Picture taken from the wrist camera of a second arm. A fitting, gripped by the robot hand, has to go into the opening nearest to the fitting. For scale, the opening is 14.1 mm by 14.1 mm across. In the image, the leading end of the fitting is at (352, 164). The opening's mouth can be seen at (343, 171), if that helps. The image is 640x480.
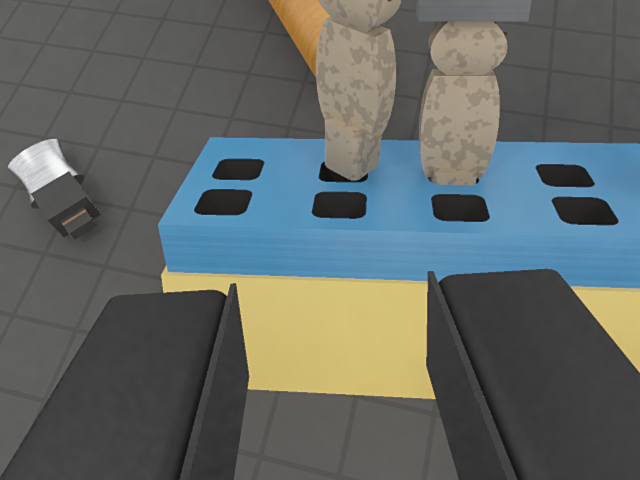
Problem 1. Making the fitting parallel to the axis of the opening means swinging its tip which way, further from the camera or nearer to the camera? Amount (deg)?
Nearer, 11 degrees

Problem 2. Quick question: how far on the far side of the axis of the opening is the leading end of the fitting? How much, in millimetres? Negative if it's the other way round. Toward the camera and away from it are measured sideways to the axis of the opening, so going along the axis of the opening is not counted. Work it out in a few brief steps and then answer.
Tip at (352, 164), opening at (343, 171)
Gap along the axis ≈ 2.4 mm
Pushed straight in, it lands at (352, 172)
Its miss has a component of 1.1 px nearer to the camera
Scale that way ≈ 1.56 px/mm
Offset = 1.1 / 1.56 = 0.7 mm
=> -0.7

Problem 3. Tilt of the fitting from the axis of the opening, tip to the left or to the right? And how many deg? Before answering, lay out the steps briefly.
Tip at (352, 164)
30 mm back along its center line: (355, 68)
If it were straight, that would be at (353, 60)
The difference has a component of 2.1 px to the right
At about 3.91 px/mm, that's 2.1 / 3.91 = 0.5 mm
Its back end leans asin(0.5 / 30) = 1° that way, so its tip points to the left
=> Left, 1 degree
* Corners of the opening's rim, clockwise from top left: (321, 159), (368, 160), (367, 182), (317, 181)
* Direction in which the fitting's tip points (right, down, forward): [0.01, 0.72, 0.70]
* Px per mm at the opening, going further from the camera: 1.6
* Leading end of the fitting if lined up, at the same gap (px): (343, 163)
